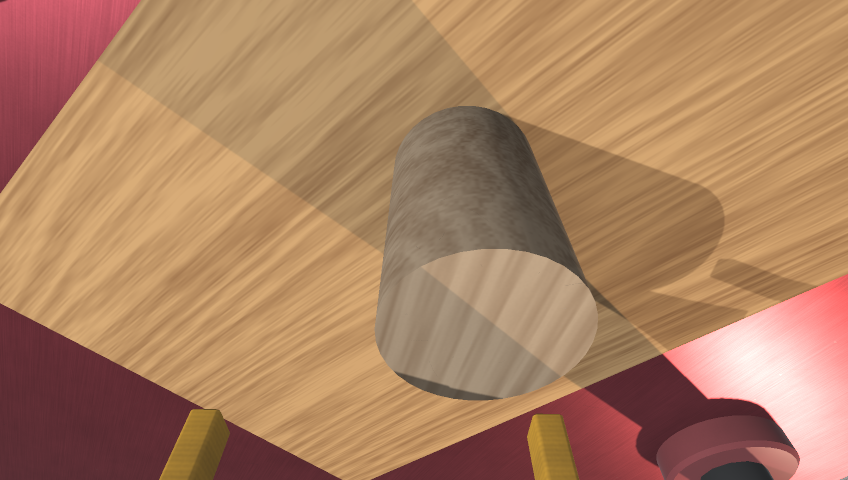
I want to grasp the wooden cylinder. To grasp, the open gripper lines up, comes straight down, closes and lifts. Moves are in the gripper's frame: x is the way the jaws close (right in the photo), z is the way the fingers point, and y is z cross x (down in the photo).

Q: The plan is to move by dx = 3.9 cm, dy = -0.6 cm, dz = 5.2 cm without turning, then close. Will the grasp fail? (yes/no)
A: yes

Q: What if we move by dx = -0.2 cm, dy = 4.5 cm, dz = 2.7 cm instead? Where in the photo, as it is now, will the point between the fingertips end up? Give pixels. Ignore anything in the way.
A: (383, 425)
